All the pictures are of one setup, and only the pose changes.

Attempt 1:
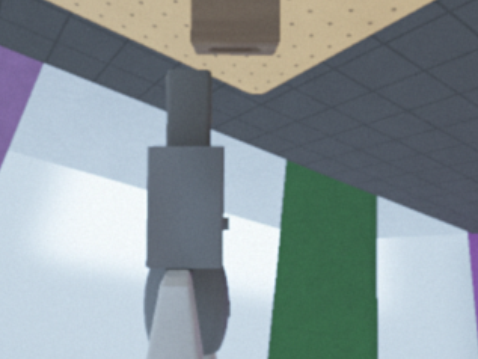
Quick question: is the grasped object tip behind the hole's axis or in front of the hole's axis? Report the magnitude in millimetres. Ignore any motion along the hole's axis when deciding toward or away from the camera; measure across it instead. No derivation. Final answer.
1.0 mm behind
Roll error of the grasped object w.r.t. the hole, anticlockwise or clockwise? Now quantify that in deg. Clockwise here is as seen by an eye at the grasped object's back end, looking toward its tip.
1° clockwise
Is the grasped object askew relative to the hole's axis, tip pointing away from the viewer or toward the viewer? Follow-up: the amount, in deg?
0°
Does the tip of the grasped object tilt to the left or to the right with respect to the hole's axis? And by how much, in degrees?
0°
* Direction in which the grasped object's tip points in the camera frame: [0.01, -1.00, 0.06]
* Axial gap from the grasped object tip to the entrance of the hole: 4.4 mm

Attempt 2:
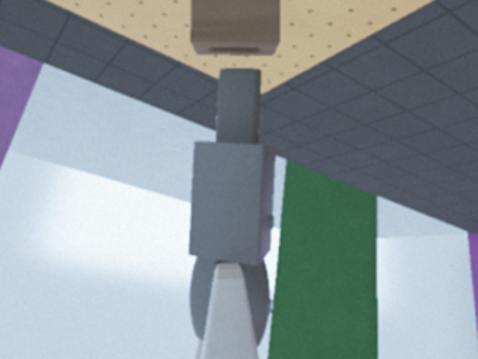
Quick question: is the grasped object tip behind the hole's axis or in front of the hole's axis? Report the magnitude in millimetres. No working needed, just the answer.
2.7 mm behind
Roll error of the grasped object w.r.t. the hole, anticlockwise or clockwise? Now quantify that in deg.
17° anticlockwise
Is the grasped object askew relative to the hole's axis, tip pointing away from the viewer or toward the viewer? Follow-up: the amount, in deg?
0°
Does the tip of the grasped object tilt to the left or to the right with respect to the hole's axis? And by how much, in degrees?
3° right
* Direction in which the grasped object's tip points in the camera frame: [0.05, -1.00, 0.05]
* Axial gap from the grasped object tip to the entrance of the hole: 3.7 mm

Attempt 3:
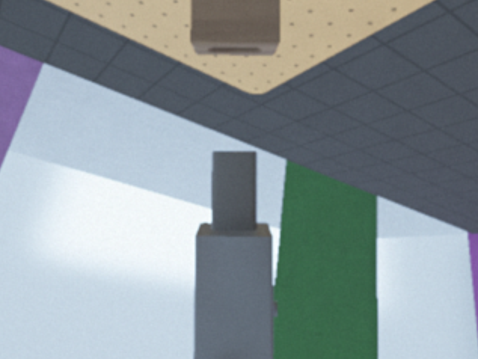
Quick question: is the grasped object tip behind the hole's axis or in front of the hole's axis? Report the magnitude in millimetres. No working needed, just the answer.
0.0 mm
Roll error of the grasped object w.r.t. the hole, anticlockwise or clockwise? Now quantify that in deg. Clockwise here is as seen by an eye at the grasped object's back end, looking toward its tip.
0°
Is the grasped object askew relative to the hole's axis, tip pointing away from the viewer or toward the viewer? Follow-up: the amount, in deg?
0°
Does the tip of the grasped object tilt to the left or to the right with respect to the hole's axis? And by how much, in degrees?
0°
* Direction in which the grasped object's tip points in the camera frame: [0.01, -1.00, 0.06]
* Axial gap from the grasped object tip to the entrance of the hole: 21.7 mm

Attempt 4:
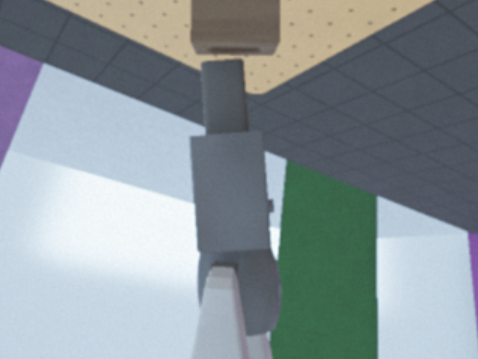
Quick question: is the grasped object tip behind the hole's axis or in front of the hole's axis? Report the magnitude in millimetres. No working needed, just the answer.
3.1 mm behind
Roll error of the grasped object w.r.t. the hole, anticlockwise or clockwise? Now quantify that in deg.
2° anticlockwise
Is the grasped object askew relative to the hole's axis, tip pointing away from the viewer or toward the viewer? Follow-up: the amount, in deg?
0°
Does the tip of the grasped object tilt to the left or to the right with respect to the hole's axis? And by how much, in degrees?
5° left
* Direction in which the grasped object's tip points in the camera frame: [-0.07, -1.00, 0.06]
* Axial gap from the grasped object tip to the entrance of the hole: 1.7 mm

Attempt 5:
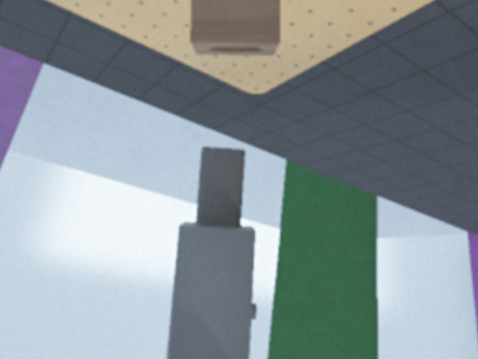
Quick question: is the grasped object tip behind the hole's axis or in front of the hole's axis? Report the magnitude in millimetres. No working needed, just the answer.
2.1 mm behind
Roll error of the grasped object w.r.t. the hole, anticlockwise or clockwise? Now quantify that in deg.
1° clockwise
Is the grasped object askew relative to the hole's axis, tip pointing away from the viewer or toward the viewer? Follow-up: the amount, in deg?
8° away
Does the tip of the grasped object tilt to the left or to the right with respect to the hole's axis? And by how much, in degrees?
4° right
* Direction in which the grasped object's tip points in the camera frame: [0.07, -0.98, 0.19]
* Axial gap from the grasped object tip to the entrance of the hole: 21.3 mm

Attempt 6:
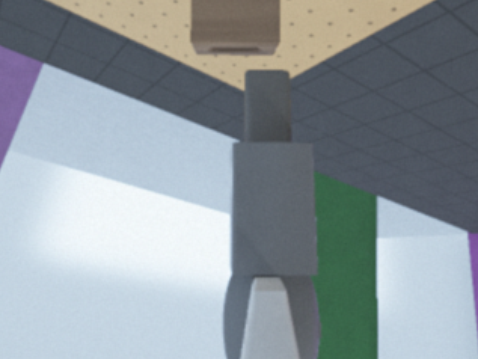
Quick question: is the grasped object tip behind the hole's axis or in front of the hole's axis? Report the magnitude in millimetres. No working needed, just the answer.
0.3 mm in front
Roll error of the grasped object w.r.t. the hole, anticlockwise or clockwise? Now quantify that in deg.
3° clockwise
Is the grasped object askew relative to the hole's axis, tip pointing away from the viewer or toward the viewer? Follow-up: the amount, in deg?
10° away
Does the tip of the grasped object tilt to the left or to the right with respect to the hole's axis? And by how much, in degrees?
0°
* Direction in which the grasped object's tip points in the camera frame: [0.01, -0.97, 0.22]
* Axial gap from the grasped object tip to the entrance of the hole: 4.8 mm

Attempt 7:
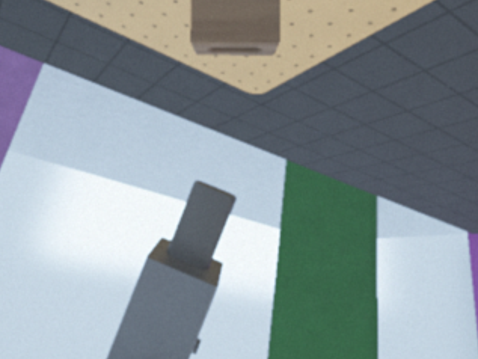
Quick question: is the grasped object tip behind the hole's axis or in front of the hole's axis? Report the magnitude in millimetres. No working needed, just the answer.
0.4 mm in front
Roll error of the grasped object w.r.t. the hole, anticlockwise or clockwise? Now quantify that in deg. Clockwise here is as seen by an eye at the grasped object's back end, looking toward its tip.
2° anticlockwise
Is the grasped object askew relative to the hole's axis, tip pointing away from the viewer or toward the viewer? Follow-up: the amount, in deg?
5° toward
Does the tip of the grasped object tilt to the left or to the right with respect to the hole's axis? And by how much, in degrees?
21° right
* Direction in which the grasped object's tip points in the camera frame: [0.37, -0.93, -0.03]
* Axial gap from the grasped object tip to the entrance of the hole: 29.7 mm

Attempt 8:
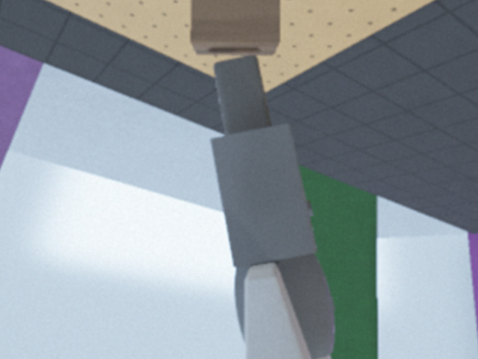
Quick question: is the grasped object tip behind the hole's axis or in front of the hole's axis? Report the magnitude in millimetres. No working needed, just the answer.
1.5 mm in front
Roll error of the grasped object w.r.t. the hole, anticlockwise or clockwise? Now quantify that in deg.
2° anticlockwise
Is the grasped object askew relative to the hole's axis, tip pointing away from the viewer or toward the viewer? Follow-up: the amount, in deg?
8° away
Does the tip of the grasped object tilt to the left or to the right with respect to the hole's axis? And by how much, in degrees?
11° left
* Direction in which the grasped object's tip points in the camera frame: [-0.18, -0.96, 0.19]
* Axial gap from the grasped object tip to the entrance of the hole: 2.5 mm
